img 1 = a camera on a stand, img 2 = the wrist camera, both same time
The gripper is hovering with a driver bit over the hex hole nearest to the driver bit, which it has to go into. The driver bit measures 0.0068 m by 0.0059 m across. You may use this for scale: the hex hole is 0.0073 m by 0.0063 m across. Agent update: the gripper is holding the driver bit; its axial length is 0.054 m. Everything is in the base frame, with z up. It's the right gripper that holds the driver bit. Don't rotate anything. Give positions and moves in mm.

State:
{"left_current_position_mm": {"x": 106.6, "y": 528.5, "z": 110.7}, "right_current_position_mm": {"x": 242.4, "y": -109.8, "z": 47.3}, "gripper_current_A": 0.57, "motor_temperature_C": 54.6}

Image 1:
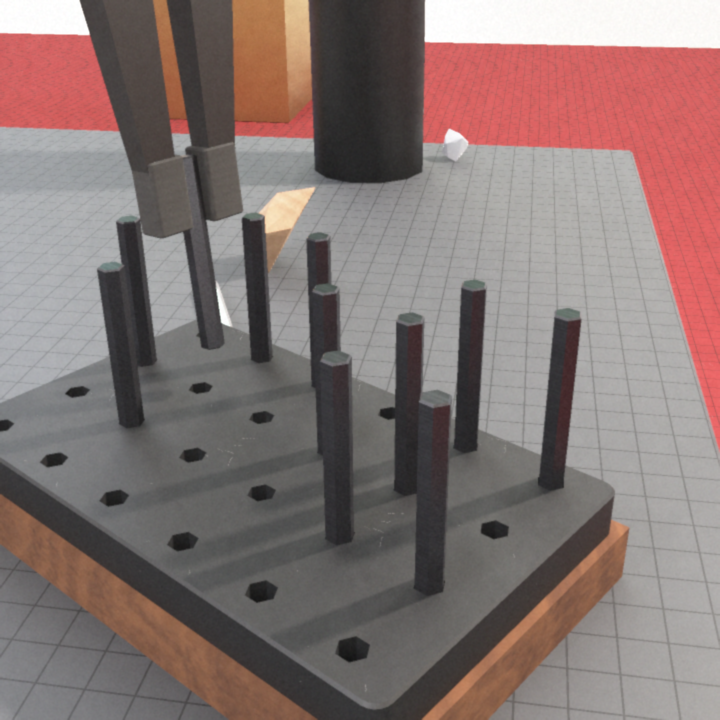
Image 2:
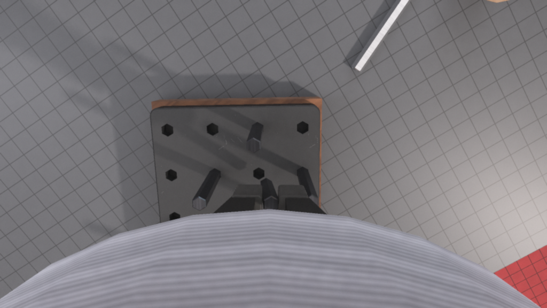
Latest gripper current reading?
0.57 A
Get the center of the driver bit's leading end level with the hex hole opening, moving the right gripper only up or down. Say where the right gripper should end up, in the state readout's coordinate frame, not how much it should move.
{"x": 242.4, "y": -109.8, "z": 34.7}
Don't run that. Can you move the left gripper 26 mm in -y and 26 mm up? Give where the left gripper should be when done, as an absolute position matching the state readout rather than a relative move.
{"x": 106.6, "y": 502.5, "z": 136.7}
